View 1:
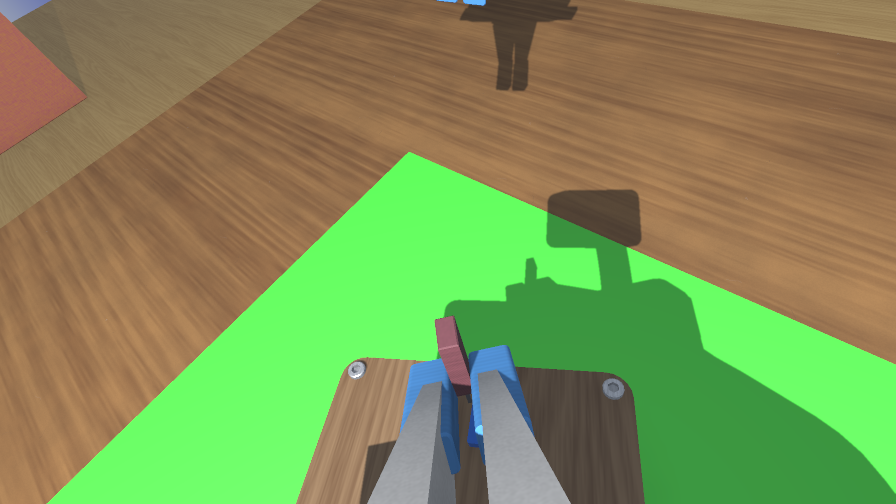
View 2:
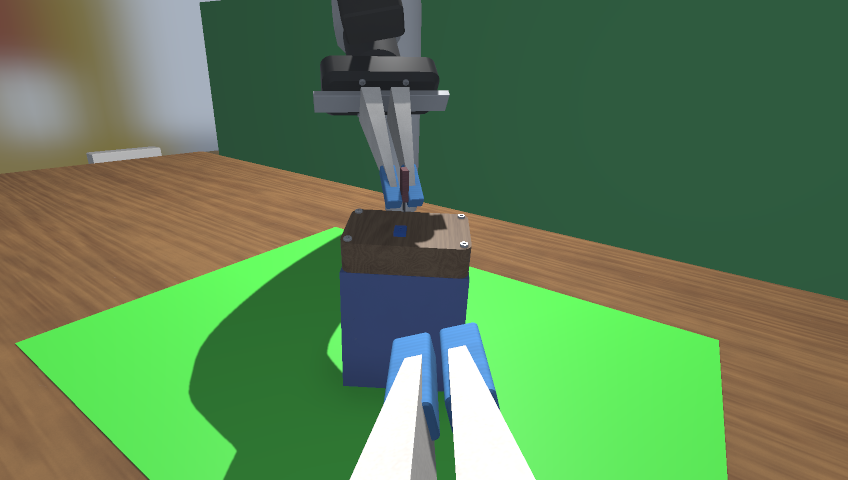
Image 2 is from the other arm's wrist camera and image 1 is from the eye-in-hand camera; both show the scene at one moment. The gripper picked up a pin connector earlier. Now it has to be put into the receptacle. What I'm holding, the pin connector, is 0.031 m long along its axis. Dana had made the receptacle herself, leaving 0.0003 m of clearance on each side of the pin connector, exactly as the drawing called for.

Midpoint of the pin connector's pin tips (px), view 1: (469, 394)
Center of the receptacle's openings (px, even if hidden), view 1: (485, 422)
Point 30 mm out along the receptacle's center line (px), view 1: (468, 373)
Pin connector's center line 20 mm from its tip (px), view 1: (455, 357)
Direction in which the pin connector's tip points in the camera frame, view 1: [0.19, 0.67, 0.72]
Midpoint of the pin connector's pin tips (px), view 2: (403, 210)
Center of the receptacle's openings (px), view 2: (400, 229)
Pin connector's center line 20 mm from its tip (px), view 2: (404, 184)
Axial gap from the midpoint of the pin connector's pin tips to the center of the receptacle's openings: 15.4 mm
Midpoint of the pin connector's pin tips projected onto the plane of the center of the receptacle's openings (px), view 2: (403, 230)
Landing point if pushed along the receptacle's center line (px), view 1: (477, 418)

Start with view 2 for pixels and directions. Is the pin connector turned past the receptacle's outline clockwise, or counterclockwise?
counterclockwise

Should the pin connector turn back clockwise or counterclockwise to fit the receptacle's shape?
clockwise

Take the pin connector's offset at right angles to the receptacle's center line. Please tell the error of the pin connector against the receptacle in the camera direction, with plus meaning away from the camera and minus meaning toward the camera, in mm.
-1.2 mm

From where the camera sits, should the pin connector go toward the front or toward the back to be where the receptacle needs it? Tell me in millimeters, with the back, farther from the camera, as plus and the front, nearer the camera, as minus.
+1.2 mm

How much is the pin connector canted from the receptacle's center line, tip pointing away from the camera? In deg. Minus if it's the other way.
0

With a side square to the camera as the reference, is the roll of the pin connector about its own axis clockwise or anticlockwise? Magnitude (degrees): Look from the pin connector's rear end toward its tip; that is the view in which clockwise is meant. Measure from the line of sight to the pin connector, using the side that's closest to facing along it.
Can't tell exactly from this view: somewhere between 45 degrees clockwise and 28 degrees anticlockwise. I'd look again from closer, or from another side.

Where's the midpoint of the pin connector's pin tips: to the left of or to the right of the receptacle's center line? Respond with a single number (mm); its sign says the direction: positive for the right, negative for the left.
2.3

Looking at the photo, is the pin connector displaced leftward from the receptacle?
No

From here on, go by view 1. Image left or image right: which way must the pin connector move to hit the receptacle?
Image right

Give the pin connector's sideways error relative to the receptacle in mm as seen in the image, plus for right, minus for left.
-1.6 mm
